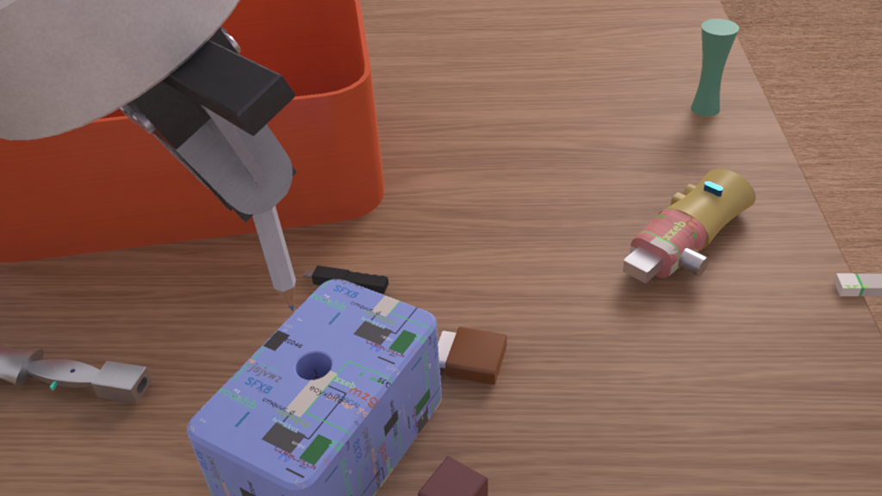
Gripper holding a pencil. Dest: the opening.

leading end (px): [292, 310]
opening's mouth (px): [313, 365]
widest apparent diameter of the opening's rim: 37 px
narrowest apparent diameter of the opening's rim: 27 px
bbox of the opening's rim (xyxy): [295, 351, 331, 379]
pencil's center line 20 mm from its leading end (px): [278, 260]
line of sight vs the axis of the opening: 43 degrees
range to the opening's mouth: 29.5 cm
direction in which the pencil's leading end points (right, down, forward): [0.12, 0.80, 0.58]
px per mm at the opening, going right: 3.0
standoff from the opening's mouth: 29.0 mm
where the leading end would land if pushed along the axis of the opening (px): [306, 370]
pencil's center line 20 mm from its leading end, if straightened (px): [281, 263]

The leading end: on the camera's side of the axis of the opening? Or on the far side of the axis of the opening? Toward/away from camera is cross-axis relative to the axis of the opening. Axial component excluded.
camera's side

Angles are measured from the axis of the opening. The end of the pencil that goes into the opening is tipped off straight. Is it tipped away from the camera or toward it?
toward

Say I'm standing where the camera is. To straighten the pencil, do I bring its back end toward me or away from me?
Toward

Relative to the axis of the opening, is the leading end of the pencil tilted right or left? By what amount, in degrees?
3 degrees right
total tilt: 6 degrees
